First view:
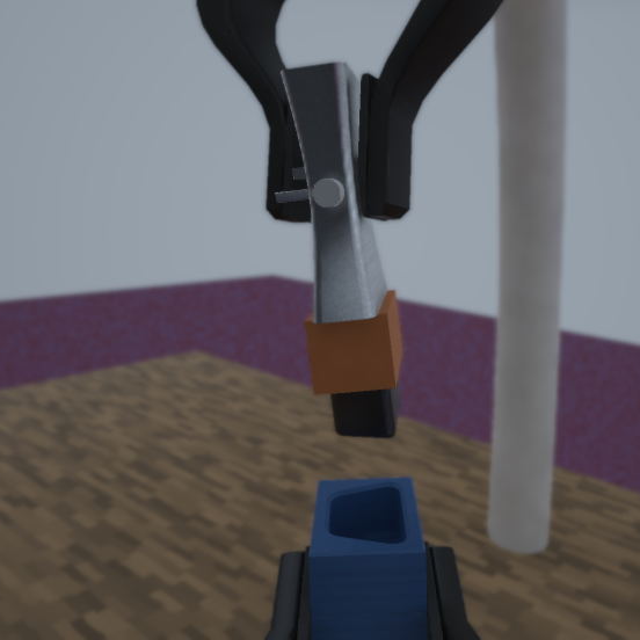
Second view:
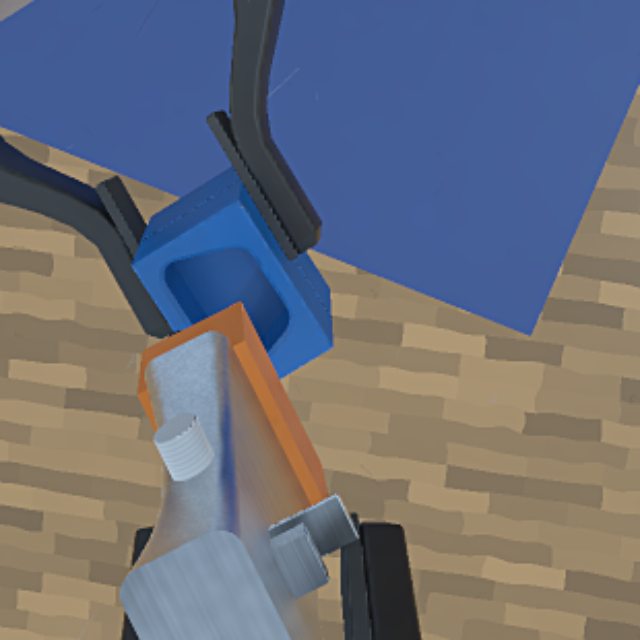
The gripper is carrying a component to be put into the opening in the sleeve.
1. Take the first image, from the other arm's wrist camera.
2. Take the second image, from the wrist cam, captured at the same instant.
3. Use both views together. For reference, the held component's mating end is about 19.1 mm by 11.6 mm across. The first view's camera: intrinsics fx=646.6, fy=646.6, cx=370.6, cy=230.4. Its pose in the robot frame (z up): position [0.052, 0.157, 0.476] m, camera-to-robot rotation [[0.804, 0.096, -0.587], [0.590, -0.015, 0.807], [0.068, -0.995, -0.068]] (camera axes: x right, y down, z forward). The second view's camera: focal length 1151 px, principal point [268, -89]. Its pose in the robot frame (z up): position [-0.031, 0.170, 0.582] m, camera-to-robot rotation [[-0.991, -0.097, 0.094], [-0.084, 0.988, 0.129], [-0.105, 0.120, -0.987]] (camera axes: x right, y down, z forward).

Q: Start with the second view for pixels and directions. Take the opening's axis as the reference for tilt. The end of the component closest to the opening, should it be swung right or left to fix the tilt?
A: It should be swung right.
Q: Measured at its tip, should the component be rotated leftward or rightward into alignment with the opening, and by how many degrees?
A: Rightward, 5°
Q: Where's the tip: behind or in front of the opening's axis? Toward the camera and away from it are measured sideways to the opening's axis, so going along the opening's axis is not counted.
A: behind
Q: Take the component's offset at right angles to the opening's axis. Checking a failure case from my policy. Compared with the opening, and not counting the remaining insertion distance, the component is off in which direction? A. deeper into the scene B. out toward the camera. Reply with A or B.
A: A
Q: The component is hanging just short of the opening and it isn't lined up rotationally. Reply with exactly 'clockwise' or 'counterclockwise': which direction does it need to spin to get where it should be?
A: counterclockwise
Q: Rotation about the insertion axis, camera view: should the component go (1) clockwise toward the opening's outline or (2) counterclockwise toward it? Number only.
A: 2
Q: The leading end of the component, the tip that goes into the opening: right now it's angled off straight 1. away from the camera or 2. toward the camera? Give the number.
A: 1
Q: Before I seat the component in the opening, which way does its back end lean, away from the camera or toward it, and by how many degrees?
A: Toward the camera, by 3 degrees.
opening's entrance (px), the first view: [366, 510]
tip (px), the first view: [368, 421]
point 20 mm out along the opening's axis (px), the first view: [363, 407]
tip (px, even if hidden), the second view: [230, 375]
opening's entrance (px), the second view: [232, 307]
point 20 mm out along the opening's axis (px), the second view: [223, 367]
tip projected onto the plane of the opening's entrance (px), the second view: [237, 327]
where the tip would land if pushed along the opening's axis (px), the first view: [371, 502]
